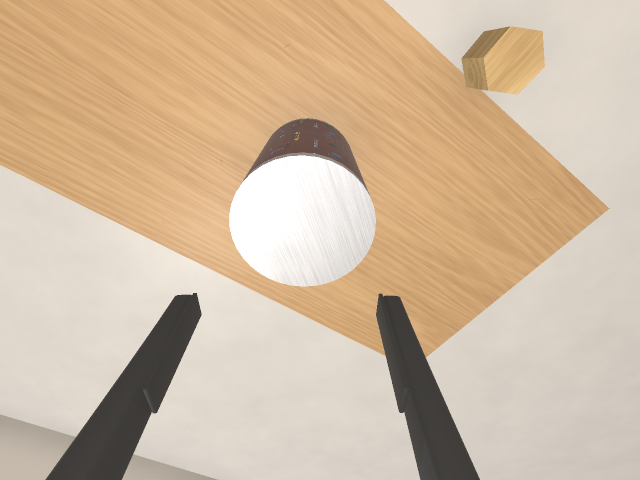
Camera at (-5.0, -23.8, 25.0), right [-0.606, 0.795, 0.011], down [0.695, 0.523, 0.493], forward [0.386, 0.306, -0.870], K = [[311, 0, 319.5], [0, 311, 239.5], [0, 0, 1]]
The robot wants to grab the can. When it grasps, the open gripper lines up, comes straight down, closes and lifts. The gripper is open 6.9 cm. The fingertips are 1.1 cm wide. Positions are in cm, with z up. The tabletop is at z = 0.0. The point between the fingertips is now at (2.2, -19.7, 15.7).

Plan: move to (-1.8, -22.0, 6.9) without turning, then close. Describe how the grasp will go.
It slips out as the fingers close.

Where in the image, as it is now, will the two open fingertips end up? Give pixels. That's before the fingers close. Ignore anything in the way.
(245, 135) and (367, 137)

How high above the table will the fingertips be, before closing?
6.9 cm

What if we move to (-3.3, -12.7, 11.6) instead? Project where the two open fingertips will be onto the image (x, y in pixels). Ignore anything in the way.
(402, 246) and (537, 246)

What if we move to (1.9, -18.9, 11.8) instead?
(241, 255) and (378, 256)

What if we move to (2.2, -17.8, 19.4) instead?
(217, 413) and (443, 413)

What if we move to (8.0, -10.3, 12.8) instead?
(307, 397) and (415, 397)

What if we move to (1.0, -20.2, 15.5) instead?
(204, 275) and (389, 276)

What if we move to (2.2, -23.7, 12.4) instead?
(142, 211) and (298, 212)

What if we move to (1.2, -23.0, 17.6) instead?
(91, 275) and (329, 276)

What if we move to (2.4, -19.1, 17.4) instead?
(195, 348) and (392, 348)
